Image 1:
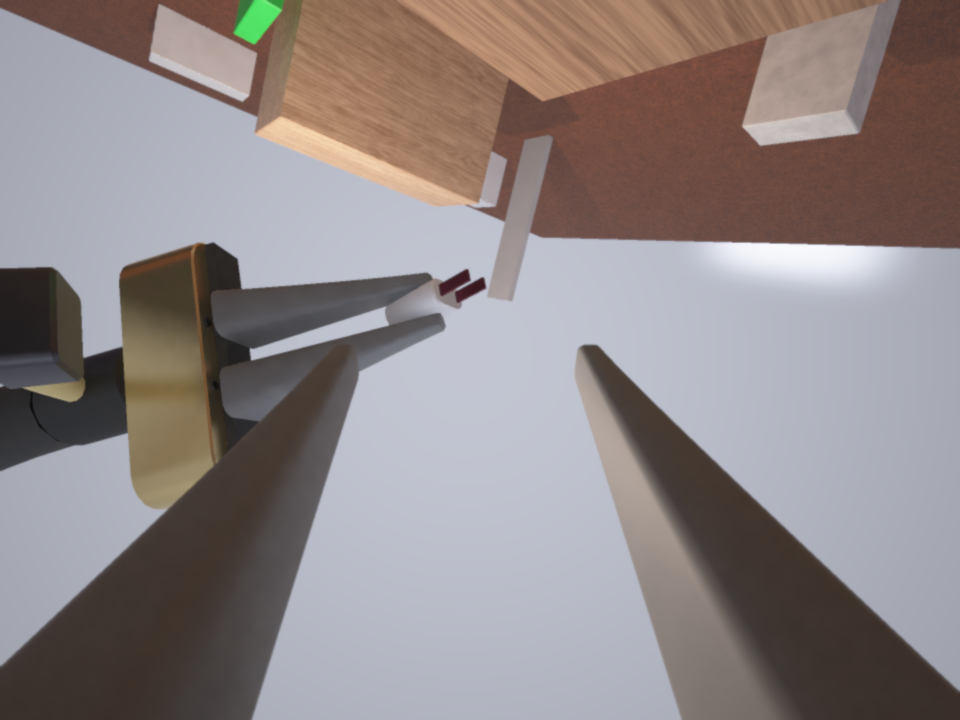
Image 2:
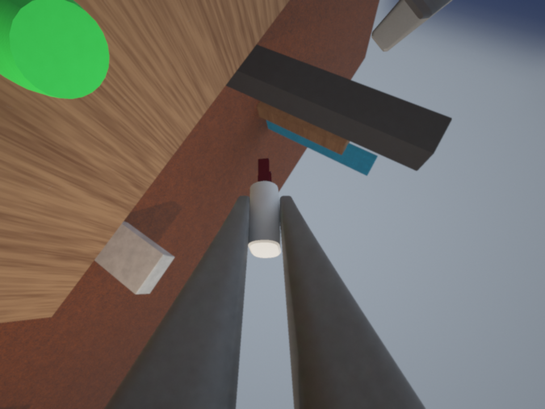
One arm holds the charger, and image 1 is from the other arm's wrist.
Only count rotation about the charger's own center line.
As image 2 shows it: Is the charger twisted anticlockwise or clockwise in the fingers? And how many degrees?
anticlockwise, 7 deg
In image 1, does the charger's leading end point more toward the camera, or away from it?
toward
